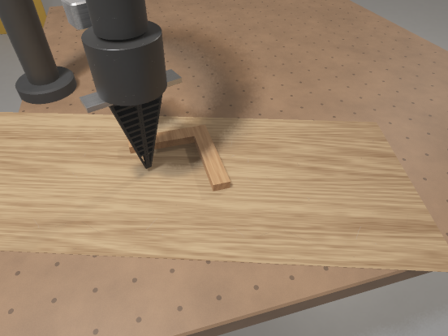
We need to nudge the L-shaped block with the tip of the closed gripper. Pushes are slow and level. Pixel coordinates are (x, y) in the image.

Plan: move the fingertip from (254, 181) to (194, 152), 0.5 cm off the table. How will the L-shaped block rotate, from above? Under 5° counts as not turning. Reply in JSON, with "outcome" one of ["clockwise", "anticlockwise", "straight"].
{"outcome": "clockwise"}
